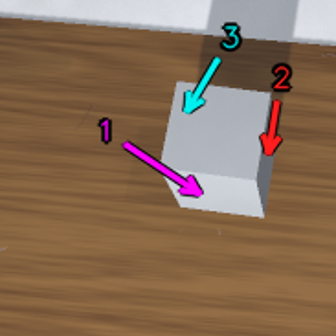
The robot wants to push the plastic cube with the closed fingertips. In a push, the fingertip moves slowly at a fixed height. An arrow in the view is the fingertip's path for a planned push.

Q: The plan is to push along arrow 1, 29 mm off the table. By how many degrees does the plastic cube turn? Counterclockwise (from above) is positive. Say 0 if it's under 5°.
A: 41
